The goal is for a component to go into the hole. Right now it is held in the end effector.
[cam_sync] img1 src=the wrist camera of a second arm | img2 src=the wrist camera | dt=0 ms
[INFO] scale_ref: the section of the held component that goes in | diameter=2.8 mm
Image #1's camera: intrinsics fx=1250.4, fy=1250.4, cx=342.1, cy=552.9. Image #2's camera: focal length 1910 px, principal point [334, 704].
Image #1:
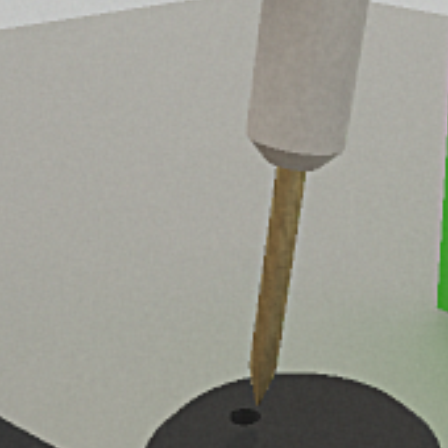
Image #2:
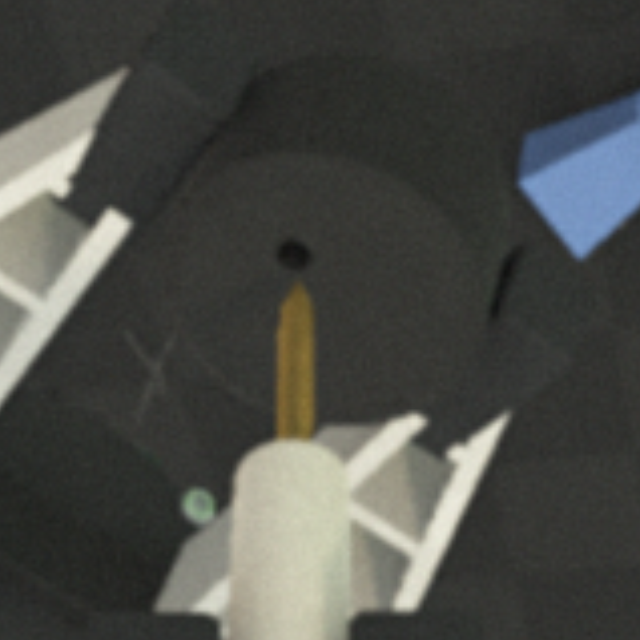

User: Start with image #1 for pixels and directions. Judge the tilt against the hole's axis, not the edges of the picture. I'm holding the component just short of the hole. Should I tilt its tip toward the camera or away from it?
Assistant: Away from the camera.

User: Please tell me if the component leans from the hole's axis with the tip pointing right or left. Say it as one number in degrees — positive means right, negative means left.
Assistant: -10.0

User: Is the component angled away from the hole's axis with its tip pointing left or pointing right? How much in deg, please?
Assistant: left, 10.0 degrees

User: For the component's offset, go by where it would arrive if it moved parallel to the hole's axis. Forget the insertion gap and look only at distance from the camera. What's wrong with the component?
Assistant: Too close to the camera.

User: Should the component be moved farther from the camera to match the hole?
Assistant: Yes
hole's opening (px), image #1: [244, 416]
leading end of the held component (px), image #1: [257, 404]
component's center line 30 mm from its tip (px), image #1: [302, 95]
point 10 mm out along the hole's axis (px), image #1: [239, 327]
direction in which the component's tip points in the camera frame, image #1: [-0.17, 0.84, 0.51]
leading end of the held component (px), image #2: [298, 282]
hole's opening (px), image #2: [293, 255]
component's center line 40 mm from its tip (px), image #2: [289, 611]
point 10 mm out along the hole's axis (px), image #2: [267, 325]
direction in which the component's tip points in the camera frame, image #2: [0.00, -0.75, 0.66]
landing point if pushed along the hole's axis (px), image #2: [302, 270]
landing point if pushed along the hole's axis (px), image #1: [258, 420]

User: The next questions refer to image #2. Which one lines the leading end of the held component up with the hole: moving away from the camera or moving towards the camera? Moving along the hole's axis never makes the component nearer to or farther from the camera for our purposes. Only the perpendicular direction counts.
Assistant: towards

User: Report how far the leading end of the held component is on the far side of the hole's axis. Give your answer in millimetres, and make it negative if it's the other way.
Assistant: 1.1
